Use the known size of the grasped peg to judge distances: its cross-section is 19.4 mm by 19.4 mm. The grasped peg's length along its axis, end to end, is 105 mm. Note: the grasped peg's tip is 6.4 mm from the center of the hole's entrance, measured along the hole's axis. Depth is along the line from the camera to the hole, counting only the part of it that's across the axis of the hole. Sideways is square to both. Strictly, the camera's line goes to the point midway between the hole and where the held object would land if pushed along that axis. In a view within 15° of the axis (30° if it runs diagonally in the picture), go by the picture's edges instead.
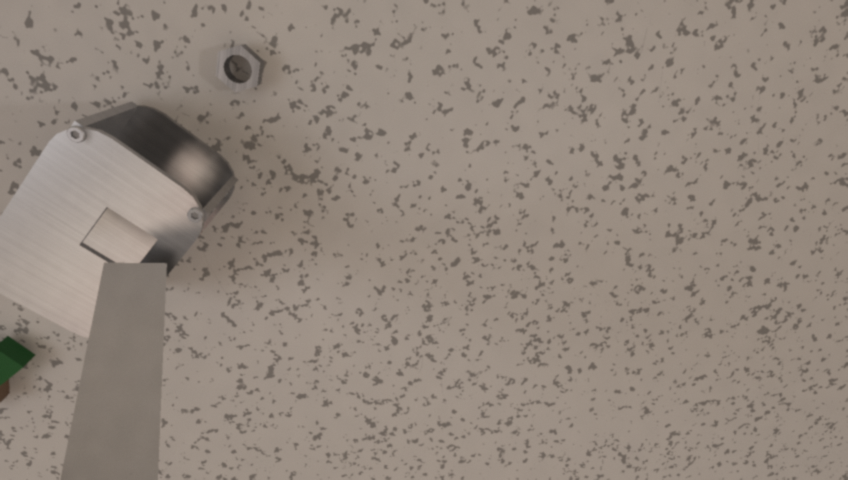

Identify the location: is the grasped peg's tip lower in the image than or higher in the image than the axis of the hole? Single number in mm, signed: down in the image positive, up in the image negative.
+14.2
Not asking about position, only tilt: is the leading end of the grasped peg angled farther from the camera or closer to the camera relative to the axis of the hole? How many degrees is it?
4° farther
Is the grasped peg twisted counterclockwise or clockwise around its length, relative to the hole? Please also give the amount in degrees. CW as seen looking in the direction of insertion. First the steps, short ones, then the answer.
Across its leading end, its midline runs from [104, 283] to [166, 283]
Matched to the hole, that would run from [108, 273] to [162, 292]
So it's rolled about 28° counterclockwise
So: 28° counterclockwise
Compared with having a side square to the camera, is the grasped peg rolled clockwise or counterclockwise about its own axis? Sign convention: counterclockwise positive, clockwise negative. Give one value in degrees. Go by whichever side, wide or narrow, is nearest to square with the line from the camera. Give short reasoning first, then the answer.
Across its leading end, its midline runs from [104, 283] to [166, 283]
Square to the camera, that would run from [104, 281] to [165, 284]
So it's rolled about 4° counterclockwise
So: +4
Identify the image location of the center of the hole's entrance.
[118, 242]
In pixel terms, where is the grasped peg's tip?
[136, 283]
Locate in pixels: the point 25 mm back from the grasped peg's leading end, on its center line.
[130, 331]
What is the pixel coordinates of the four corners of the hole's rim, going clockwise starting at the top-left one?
[106, 206], [157, 239], [129, 275], [79, 245]
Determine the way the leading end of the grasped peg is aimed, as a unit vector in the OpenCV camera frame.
[-0.37, -0.57, 0.74]
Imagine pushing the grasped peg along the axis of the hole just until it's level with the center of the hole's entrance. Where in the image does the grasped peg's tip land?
[143, 274]
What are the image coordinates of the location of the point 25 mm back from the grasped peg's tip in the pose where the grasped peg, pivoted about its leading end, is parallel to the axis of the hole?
[101, 321]
